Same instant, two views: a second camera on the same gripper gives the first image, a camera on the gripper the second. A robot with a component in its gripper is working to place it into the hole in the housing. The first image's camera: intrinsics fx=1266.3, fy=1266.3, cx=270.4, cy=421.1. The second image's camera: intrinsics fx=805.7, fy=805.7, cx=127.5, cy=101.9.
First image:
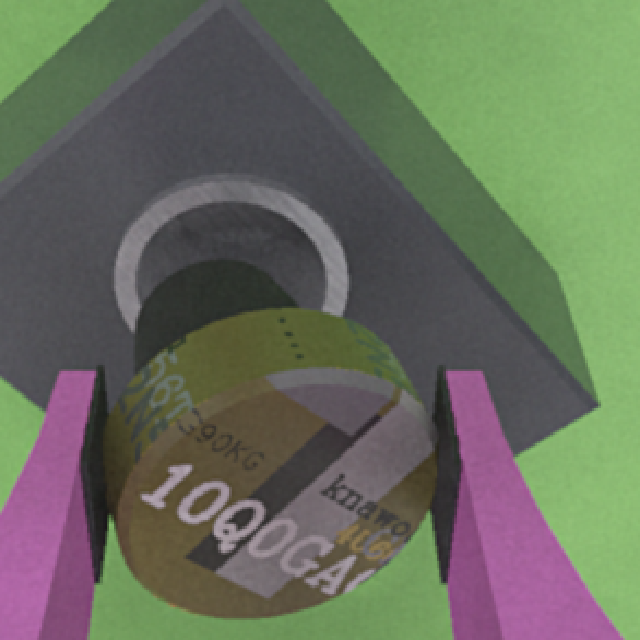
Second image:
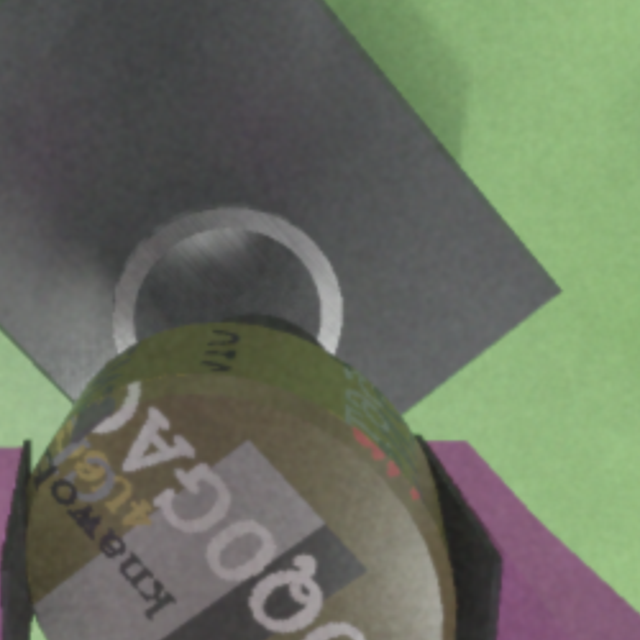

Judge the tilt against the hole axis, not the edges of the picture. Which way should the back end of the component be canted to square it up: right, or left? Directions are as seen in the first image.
It should be canted left.
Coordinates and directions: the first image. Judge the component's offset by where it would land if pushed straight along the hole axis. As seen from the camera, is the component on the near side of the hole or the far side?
near
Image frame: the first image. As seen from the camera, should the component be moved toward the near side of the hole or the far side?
far
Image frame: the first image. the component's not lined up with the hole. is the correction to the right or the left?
to the right
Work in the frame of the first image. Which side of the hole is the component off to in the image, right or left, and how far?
Left, 2.1 mm
